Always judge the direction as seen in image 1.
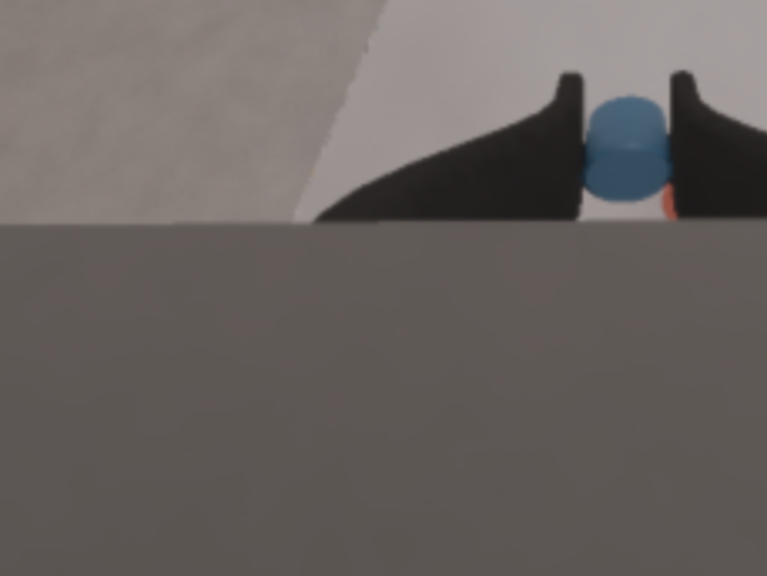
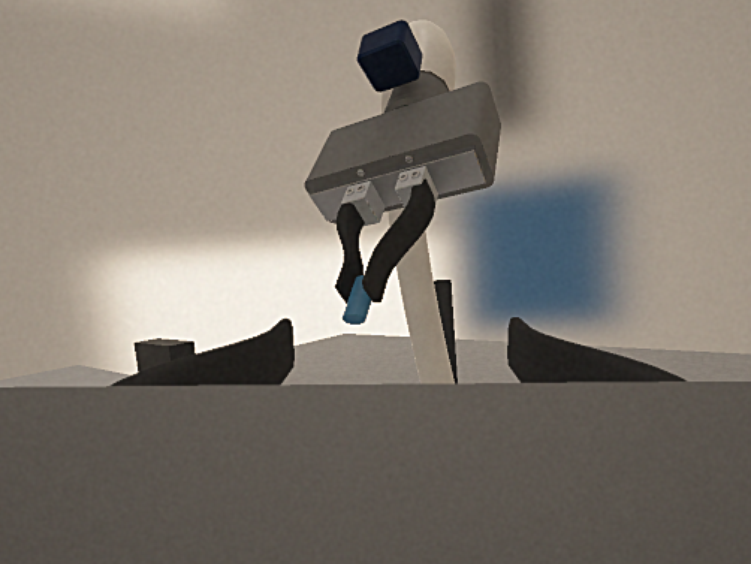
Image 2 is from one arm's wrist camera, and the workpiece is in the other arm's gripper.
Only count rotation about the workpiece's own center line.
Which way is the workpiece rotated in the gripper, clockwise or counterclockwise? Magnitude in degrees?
counterclockwise, 8°
